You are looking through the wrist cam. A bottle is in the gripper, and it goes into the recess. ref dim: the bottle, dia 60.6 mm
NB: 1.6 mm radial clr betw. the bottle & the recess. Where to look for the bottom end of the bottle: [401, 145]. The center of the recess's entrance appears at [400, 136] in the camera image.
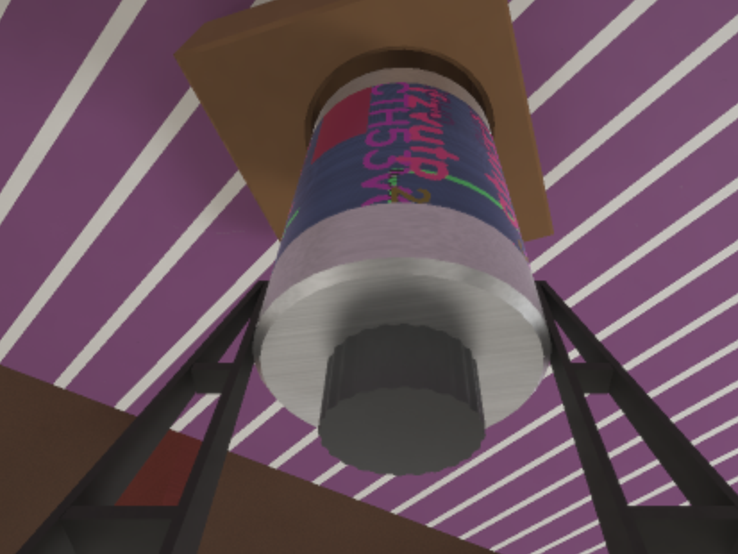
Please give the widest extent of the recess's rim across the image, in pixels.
179 px

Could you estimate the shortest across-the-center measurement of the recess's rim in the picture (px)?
154 px

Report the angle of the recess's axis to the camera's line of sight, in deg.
30 deg

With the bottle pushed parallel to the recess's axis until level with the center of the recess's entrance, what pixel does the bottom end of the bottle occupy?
[400, 135]

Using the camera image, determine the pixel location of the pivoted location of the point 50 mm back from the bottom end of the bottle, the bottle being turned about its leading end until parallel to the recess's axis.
[412, 247]

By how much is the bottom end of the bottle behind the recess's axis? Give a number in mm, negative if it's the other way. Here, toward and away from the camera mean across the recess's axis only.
-0.1

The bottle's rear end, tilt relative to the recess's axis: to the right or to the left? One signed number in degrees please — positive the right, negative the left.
-3

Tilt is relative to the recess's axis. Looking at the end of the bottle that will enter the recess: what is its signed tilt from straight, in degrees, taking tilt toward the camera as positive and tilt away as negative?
2°
